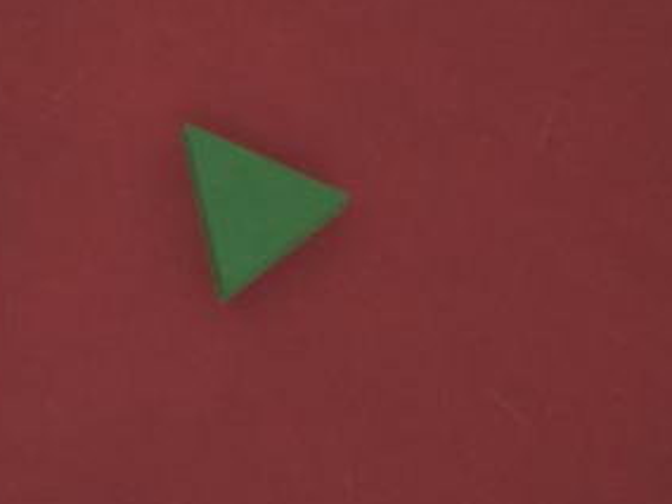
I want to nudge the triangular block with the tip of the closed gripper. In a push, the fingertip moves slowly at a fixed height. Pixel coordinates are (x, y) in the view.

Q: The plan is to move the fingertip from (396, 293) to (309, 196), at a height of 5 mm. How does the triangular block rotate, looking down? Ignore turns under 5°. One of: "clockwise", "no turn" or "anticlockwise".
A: anticlockwise
